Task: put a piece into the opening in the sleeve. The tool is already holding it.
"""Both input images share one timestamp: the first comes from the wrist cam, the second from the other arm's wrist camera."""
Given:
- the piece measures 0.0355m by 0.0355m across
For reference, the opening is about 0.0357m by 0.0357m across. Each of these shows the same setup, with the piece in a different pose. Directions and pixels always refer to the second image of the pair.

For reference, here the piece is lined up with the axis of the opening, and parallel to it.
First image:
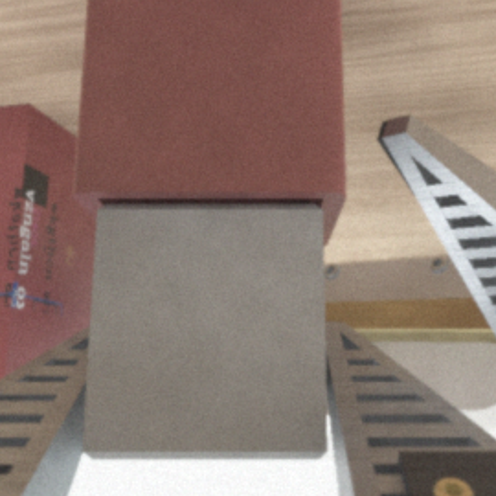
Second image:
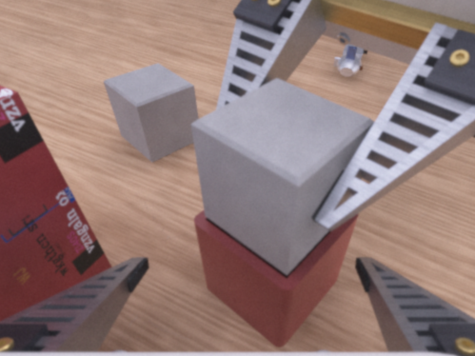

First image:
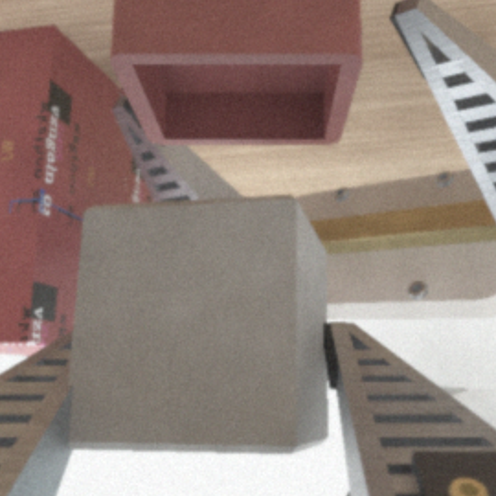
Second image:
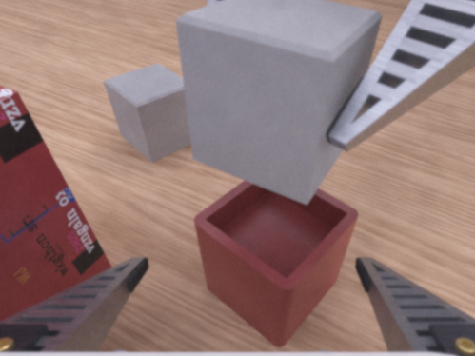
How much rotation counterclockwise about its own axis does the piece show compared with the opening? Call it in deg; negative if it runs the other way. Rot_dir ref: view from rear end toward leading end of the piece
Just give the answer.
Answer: 12

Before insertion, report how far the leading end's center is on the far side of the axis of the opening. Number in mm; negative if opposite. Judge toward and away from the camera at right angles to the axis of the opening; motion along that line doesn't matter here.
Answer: 3.9
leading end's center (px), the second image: (276, 152)
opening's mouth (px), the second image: (278, 216)
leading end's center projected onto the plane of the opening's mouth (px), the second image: (273, 207)

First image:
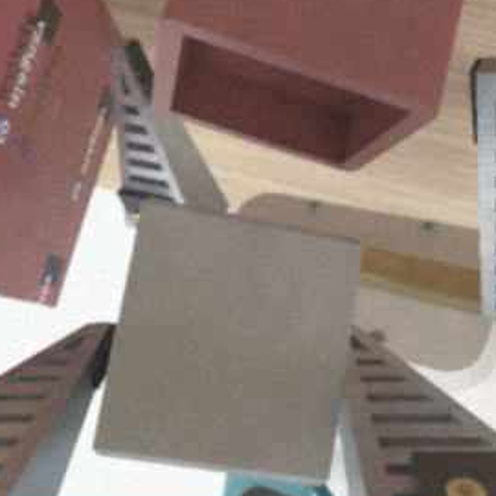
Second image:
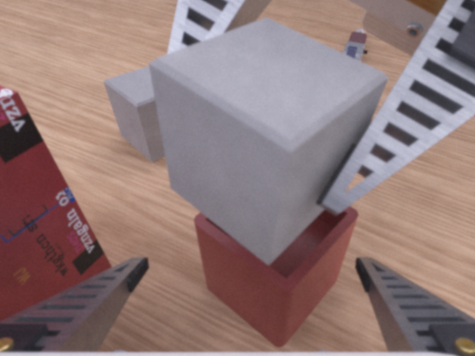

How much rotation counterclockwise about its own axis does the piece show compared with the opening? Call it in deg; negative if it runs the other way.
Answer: 0

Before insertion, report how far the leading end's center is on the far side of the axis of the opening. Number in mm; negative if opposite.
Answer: -8.7
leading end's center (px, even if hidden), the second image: (260, 191)
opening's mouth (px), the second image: (278, 216)
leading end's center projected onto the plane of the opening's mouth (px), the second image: (259, 234)
